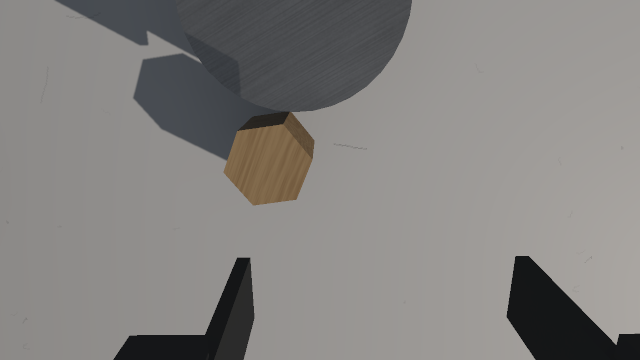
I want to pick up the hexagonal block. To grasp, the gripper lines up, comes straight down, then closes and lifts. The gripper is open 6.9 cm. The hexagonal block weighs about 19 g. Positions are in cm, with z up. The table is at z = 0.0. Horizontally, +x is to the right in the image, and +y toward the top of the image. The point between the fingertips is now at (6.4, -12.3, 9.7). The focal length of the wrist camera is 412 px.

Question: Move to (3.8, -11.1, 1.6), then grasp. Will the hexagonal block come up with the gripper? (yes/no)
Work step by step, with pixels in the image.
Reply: Open fingertips: (222, 161) and (375, 160)
Their height above the table: 1.6 cm
Way in: clear.
The fingers overlap it by 2.0 cm from their tips.
Width at the pads: 3.5 cm
Once gripped, the pads press on it head-on.
Weight: about 19 g
Center of mass: (273, 155), 0.3 cm horizontally from the middle of where it's gripped
The pads can hold that.
Answer: yes

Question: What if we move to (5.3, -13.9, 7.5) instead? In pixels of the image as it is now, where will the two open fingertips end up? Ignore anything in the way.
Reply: (230, 289) and (438, 288)

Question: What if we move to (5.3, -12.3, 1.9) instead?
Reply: (256, 190) and (409, 189)
